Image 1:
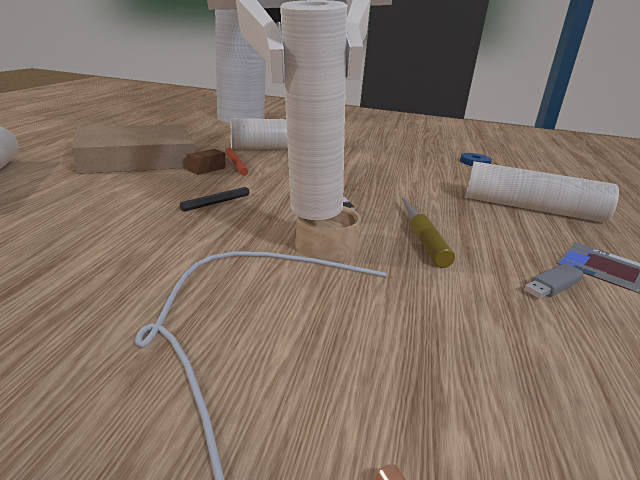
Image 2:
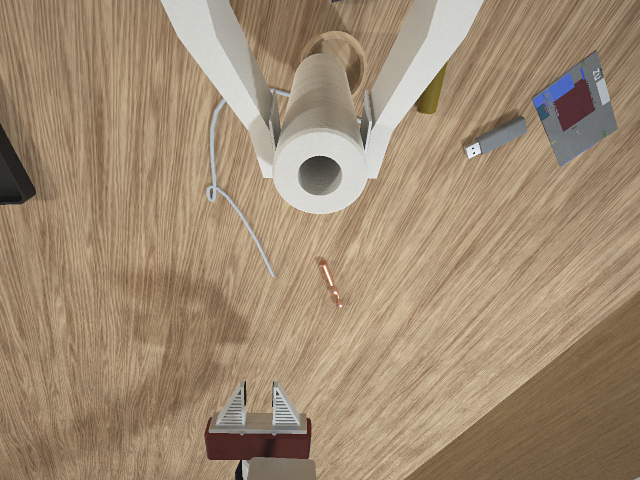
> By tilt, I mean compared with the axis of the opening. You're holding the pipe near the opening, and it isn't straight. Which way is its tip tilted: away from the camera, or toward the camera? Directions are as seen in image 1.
away
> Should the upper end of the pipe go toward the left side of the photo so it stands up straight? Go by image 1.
No
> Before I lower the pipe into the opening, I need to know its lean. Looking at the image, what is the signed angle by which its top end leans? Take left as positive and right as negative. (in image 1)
4°
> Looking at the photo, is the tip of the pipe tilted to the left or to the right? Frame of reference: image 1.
To the right.
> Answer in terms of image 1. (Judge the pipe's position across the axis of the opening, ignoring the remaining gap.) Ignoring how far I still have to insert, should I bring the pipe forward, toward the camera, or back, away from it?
I should bring it back.
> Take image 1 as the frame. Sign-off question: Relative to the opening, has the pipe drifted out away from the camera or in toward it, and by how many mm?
In toward the camera, 8.5 mm
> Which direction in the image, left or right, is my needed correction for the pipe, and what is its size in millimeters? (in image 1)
Right, 9.6 mm
